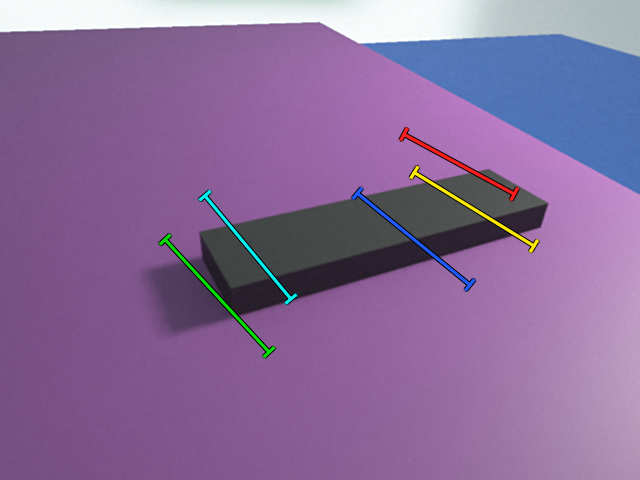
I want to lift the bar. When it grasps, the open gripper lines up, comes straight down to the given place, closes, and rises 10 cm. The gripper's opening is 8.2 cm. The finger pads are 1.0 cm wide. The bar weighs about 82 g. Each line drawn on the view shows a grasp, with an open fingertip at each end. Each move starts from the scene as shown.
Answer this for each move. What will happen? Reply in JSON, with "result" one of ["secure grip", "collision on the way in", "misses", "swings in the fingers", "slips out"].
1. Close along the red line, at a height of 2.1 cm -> {"result": "misses"}
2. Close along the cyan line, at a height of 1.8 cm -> {"result": "misses"}
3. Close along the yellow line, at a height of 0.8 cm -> {"result": "secure grip"}
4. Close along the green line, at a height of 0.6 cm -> {"result": "slips out"}
